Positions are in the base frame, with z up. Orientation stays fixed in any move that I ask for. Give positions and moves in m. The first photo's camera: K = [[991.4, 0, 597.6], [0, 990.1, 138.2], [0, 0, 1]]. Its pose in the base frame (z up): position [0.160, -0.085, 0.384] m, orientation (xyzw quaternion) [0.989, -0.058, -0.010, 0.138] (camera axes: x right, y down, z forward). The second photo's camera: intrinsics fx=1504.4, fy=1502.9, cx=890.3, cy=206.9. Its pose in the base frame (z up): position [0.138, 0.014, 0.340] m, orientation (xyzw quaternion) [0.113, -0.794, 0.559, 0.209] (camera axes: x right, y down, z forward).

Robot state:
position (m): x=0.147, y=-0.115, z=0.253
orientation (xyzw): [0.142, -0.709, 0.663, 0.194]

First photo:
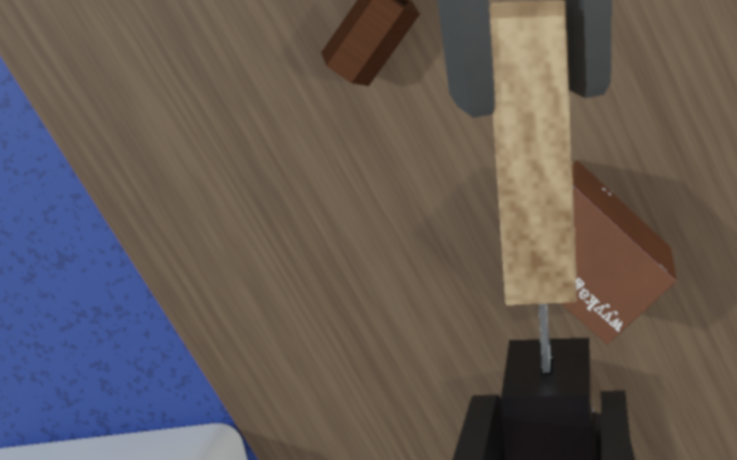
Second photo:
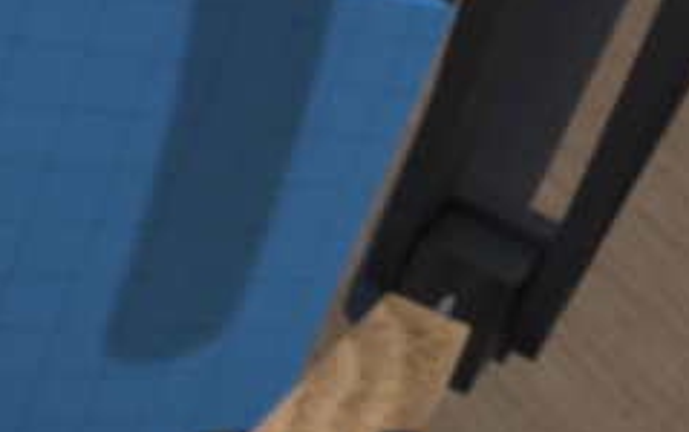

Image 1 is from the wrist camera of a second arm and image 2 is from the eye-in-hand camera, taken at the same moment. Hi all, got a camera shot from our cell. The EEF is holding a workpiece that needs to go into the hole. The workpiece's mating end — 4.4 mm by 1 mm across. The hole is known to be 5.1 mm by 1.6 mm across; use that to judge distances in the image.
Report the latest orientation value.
[0.142, -0.709, 0.663, 0.194]
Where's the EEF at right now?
x=0.147, y=-0.115, z=0.253
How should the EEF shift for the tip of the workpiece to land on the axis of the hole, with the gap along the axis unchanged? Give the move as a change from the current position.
x=0.000, y=0.000, z=-0.002
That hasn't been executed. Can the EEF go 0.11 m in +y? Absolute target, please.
x=0.147, y=-0.005, z=0.253
